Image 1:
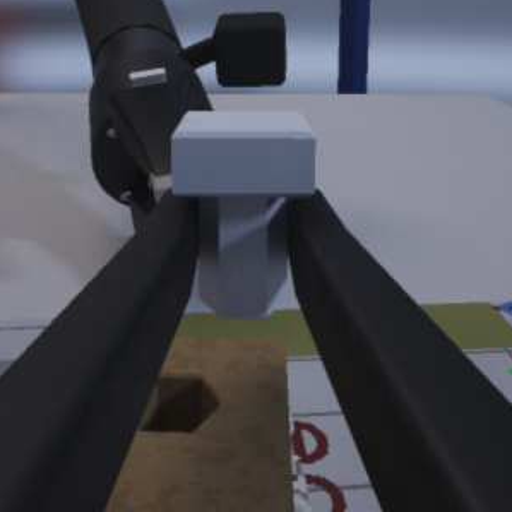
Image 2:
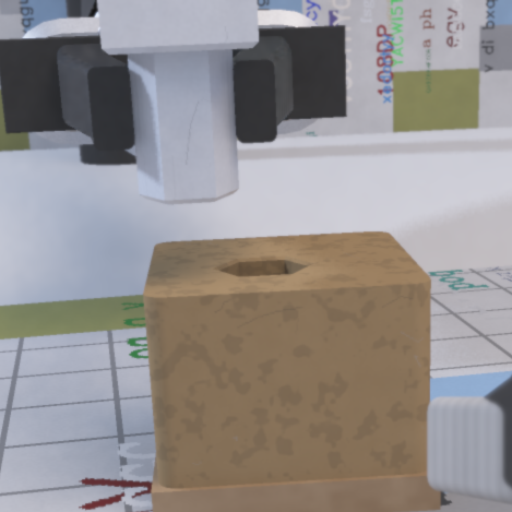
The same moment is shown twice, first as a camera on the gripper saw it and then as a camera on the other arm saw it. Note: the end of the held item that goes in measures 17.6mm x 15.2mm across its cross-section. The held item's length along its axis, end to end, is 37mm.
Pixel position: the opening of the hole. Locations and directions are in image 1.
[172, 400]
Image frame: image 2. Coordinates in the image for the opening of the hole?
[263, 266]
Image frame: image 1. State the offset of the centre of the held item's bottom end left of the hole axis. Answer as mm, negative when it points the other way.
-14
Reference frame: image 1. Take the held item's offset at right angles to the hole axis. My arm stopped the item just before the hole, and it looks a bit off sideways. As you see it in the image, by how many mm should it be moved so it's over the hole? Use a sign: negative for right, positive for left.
+14 mm
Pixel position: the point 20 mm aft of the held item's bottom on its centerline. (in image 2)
[181, 78]
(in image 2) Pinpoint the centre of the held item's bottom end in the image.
[189, 196]
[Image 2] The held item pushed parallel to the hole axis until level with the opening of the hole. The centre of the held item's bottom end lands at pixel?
[195, 280]
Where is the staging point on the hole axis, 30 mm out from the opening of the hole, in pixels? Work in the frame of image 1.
[169, 250]
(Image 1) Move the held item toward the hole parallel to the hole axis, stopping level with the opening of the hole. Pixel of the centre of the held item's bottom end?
[242, 371]
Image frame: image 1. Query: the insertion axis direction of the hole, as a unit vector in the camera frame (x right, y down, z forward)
[0.00, 0.98, 0.17]
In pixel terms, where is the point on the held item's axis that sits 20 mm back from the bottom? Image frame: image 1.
[243, 205]
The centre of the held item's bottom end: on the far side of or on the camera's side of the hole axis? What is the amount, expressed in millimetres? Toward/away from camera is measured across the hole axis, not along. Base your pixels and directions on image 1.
8 mm to the far side
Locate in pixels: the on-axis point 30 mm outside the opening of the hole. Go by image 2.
[256, 102]
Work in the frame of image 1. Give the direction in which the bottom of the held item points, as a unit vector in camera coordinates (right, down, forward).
[0.00, 0.99, 0.14]
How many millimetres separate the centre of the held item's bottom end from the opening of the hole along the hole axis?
15 mm
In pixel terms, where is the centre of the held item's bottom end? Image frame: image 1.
[242, 302]
